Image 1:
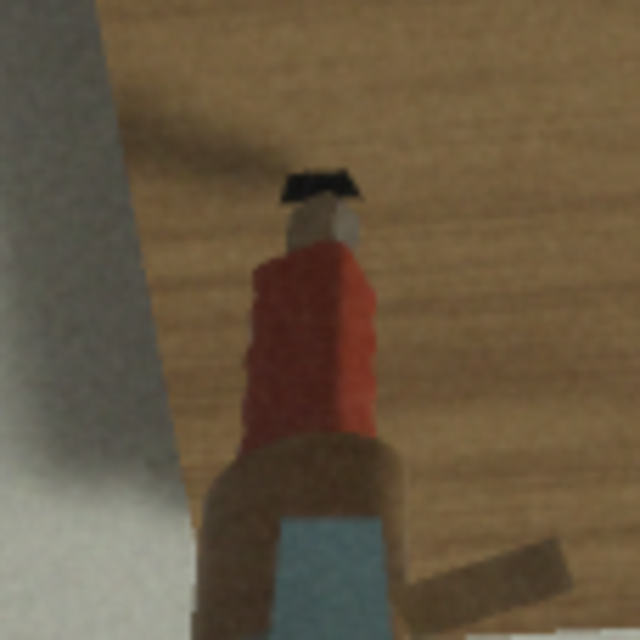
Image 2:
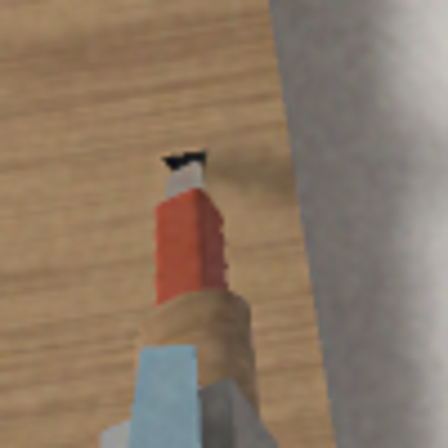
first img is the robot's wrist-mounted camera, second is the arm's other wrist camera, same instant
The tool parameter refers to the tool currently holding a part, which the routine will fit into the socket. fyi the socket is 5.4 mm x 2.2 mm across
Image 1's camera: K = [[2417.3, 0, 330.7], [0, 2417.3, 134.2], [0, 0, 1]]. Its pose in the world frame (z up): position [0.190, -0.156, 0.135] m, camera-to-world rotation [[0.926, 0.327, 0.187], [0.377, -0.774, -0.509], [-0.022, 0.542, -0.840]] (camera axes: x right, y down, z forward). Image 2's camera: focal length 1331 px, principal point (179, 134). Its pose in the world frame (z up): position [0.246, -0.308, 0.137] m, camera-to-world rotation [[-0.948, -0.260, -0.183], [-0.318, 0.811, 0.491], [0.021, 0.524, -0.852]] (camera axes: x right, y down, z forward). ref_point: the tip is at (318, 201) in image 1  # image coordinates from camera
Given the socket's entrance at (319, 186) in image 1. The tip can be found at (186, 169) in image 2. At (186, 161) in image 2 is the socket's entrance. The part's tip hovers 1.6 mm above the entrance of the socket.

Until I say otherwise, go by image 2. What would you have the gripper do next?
Roll the part 19 degrees clockwise, as seen from its rear end. Then push it straight in.
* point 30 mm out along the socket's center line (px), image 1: (303, 517)
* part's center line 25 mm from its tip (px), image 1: (306, 473)
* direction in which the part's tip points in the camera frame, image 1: [0.02, -0.54, 0.84]
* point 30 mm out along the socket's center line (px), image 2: (194, 338)
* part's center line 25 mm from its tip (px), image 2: (193, 314)
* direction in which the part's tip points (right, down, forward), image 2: [-0.02, -0.52, 0.85]
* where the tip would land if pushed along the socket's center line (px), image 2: (186, 161)
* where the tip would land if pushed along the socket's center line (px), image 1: (319, 186)
